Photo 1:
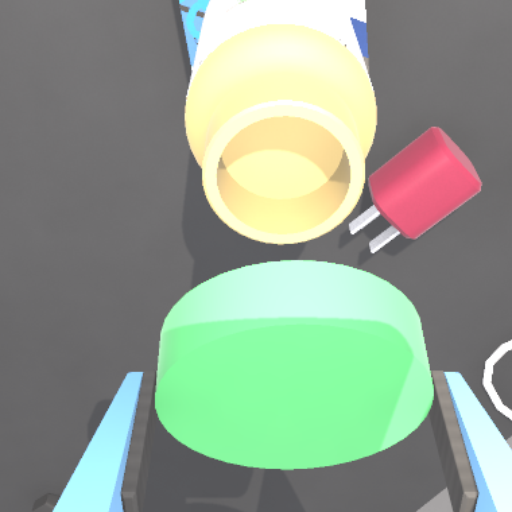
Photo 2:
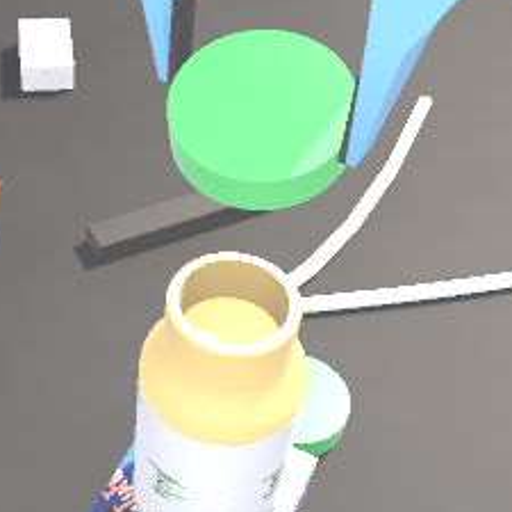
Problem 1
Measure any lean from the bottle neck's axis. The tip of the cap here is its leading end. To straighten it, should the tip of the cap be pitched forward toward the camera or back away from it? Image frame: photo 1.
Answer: The tip should be pitched back away from the camera.
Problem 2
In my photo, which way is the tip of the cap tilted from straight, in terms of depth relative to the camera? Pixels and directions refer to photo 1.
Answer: Toward the camera
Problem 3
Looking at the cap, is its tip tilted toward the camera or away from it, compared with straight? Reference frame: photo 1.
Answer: toward
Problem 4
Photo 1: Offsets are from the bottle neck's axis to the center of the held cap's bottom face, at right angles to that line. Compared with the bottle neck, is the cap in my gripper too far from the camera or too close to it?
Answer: It's too close to the camera.
